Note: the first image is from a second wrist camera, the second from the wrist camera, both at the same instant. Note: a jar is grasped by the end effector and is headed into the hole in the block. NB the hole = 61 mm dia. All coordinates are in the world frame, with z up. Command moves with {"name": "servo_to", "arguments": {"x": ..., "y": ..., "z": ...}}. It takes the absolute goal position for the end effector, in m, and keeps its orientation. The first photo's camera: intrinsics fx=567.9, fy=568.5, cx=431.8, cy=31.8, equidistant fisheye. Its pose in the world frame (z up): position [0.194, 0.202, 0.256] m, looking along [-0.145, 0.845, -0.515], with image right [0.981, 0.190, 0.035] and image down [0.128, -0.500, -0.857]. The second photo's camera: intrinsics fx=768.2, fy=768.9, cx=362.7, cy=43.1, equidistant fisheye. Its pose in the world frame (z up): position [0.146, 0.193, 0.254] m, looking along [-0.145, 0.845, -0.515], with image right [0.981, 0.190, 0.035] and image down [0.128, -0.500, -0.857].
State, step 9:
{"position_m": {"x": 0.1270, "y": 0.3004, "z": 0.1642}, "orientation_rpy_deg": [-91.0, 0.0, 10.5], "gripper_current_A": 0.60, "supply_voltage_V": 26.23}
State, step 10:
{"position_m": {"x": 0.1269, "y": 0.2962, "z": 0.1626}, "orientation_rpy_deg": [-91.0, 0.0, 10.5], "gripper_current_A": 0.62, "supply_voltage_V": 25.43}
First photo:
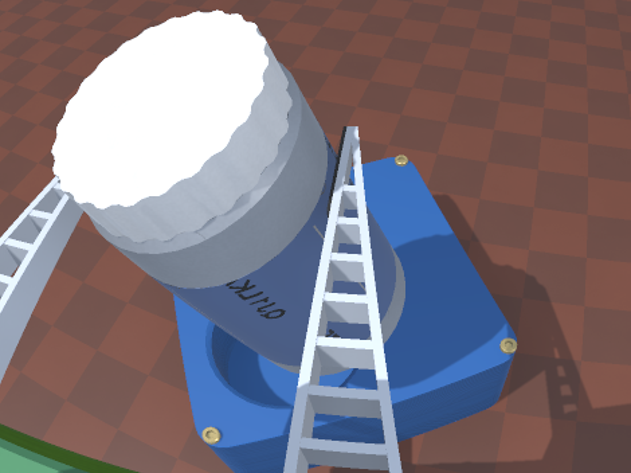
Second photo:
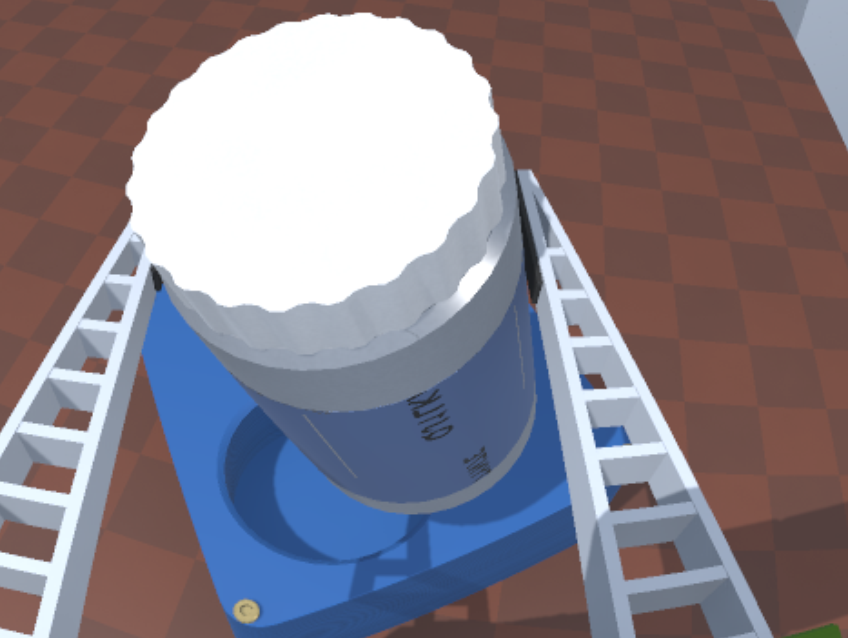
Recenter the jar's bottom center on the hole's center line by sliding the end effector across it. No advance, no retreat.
{"name": "servo_to", "arguments": {"x": 0.1051, "y": 0.2977, "z": 0.1626}}
